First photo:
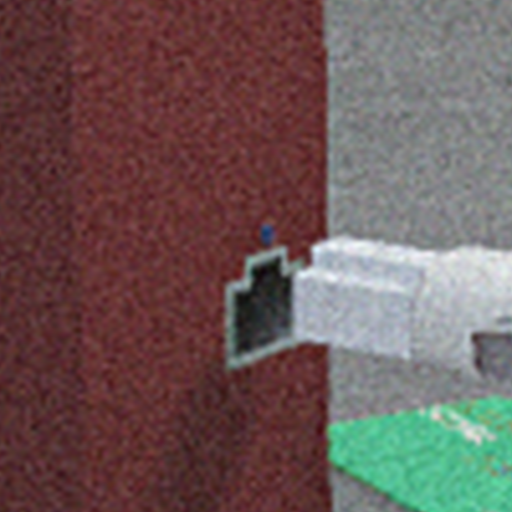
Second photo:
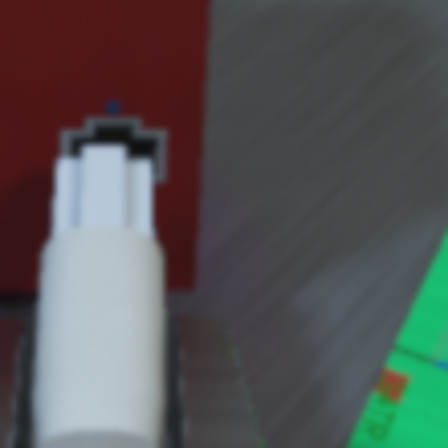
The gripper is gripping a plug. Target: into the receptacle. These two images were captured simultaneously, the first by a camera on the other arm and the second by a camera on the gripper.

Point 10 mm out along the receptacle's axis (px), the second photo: [113, 206]
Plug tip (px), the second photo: [104, 177]
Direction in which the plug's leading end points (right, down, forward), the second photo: [-0.01, -0.63, 0.78]
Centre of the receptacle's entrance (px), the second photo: [113, 156]
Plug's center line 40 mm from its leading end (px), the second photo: [99, 436]
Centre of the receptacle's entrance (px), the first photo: [266, 313]
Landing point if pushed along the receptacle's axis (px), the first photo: [260, 284]
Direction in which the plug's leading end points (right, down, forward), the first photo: [-0.85, -0.07, 0.52]
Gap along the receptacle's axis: 8.3 mm
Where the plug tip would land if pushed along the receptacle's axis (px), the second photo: [105, 136]
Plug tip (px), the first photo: [324, 293]

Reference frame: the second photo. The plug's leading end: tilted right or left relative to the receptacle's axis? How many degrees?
0°

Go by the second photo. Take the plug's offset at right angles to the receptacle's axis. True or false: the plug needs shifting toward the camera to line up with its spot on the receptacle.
False

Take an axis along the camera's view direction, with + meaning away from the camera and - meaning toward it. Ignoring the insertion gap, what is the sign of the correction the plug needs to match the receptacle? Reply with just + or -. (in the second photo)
+
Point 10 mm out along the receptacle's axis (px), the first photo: [344, 325]
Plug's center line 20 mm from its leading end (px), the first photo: [488, 322]

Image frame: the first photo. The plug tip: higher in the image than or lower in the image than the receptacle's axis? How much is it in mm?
Higher, 2.9 mm

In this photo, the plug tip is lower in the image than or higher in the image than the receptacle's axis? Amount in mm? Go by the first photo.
Higher, 2.9 mm

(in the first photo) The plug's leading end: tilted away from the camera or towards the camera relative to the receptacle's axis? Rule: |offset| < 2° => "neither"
neither
